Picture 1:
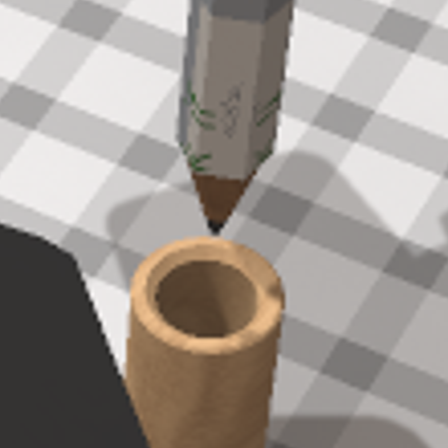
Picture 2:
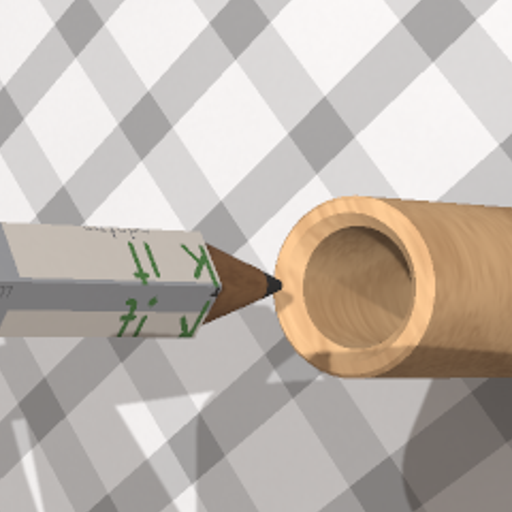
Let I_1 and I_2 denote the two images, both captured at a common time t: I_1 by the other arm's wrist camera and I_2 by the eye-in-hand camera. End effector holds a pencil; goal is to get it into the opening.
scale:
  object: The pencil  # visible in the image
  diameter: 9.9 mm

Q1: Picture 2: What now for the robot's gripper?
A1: It's lined up and straight, so push it straight in.
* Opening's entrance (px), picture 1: (208,291)
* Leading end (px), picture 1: (214,231)
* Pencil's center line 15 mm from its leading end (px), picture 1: (226,131)
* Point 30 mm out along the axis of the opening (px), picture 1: (229,92)
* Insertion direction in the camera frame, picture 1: [0.01, 0.63, 0.77]
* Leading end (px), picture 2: (277,285)
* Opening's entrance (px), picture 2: (347,287)
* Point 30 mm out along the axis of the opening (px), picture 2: (108,279)
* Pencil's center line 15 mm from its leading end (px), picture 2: (155,282)
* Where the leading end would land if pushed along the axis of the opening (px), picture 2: (347,287)
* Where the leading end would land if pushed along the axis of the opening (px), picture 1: (208,291)

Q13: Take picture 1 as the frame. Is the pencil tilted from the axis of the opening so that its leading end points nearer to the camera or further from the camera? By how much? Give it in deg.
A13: 0 degrees
